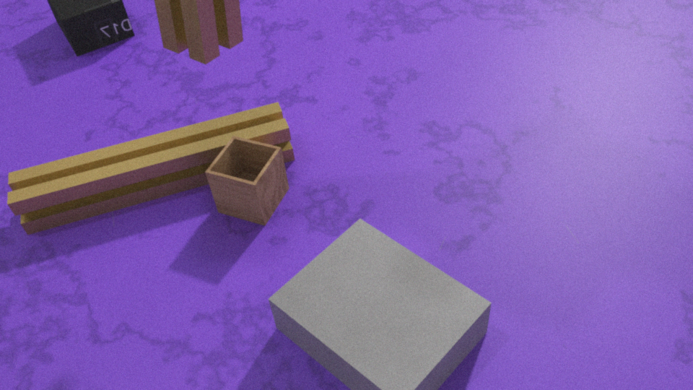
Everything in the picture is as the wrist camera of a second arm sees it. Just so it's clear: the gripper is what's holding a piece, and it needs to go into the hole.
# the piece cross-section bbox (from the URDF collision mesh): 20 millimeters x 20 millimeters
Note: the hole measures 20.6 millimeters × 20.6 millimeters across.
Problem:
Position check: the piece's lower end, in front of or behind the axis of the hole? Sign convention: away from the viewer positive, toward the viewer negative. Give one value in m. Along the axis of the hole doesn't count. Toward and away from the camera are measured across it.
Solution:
0.003

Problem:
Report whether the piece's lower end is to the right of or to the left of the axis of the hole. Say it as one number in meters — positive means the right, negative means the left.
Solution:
-0.003

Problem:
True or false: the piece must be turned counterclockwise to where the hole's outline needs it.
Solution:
True

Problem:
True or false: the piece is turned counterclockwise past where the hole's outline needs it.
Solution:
False

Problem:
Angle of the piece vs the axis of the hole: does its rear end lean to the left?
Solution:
no

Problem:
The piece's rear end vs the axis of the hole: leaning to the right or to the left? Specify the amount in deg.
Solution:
right, 6°

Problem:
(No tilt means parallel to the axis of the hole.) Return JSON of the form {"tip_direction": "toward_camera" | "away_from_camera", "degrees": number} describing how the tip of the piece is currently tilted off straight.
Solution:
{"tip_direction": "toward_camera", "degrees": 3}
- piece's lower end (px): (203, 44)
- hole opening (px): (243, 159)
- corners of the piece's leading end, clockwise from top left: (163, 47), (202, 25), (243, 40), (205, 64)
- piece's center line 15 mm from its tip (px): (198, 5)
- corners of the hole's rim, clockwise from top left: (234, 138), (276, 148), (253, 181), (209, 170)
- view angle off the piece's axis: 61°
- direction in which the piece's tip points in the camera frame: [-0.02, 0.74, 0.67]
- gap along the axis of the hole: 0.055 m
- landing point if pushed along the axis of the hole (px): (234, 156)
